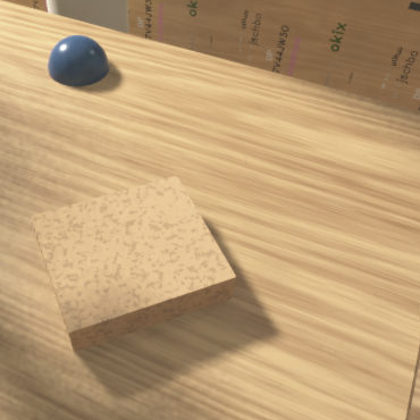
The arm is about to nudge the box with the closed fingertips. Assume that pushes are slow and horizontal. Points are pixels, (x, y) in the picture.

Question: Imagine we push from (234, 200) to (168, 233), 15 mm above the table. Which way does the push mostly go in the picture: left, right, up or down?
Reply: left

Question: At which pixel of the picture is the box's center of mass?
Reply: (129, 256)

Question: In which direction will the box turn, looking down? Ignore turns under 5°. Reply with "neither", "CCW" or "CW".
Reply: neither
